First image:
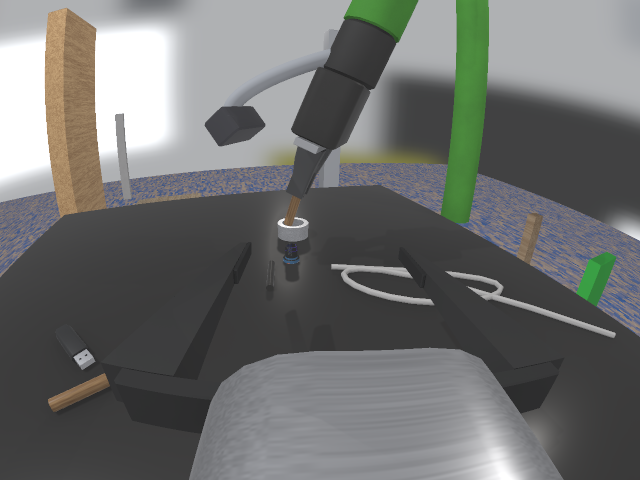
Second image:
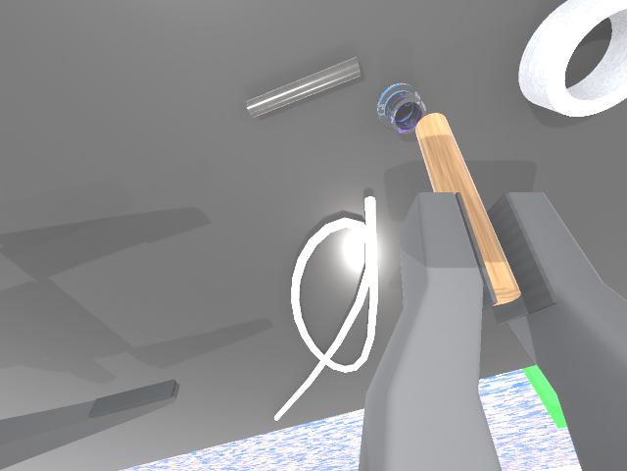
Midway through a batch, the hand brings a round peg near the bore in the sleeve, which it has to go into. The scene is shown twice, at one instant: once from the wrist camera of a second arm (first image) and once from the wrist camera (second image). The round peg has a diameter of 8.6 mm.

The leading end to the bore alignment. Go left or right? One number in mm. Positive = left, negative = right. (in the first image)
-3
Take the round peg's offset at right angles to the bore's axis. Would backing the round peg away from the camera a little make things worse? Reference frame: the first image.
Yes
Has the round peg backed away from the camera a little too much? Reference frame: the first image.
Yes
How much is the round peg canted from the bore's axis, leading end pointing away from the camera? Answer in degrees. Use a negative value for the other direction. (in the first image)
7
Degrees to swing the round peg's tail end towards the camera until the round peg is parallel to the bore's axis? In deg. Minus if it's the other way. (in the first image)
-7
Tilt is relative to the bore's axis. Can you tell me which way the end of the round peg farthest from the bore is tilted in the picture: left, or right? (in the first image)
Right
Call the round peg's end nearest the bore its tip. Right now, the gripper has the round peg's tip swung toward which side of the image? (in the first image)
Left
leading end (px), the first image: [288, 223]
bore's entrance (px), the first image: [291, 245]
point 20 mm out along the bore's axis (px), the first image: [291, 226]
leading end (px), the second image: [430, 126]
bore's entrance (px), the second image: [408, 116]
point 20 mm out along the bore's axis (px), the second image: [426, 133]
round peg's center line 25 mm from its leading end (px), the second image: [453, 188]
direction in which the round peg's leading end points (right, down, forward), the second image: [0.02, -0.82, 0.57]
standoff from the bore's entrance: 23 mm
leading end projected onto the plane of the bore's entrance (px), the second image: [409, 107]
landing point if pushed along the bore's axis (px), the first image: [288, 245]
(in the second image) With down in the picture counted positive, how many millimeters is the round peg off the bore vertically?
-3 mm
